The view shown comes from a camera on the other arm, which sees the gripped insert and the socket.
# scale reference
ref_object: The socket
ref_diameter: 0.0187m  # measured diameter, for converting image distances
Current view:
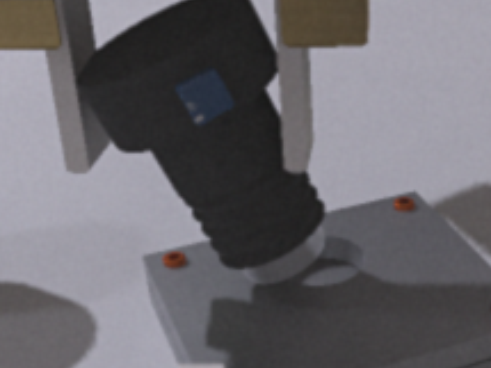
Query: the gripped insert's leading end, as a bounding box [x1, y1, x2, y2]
[248, 229, 324, 284]
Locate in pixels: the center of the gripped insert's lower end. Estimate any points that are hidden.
(286, 256)
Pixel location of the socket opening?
(319, 259)
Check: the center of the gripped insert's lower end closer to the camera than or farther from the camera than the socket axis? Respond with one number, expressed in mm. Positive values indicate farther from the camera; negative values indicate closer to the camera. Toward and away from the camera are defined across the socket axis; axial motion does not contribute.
-7.2
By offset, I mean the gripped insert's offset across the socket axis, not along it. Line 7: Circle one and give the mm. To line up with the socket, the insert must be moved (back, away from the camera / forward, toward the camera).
Back, away from the camera, 7.2 mm
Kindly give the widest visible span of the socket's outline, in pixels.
91
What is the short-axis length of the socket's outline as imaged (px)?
49
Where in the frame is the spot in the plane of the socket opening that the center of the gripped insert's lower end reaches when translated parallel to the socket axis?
(288, 281)
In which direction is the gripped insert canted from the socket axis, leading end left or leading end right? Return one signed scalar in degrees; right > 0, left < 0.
+21.8
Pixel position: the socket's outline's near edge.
(322, 285)
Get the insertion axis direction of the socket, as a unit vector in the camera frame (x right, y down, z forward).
[0.01, 0.83, 0.56]
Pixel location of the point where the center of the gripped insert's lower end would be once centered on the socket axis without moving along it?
(318, 234)
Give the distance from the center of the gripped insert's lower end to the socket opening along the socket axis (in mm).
6.0
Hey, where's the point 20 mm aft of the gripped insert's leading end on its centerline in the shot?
(238, 172)
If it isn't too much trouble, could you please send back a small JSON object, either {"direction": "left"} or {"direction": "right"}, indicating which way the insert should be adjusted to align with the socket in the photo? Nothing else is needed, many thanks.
{"direction": "right"}
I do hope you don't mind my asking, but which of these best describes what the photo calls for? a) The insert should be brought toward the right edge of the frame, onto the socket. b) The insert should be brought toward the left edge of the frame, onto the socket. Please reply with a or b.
a
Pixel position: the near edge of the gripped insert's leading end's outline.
(286, 278)
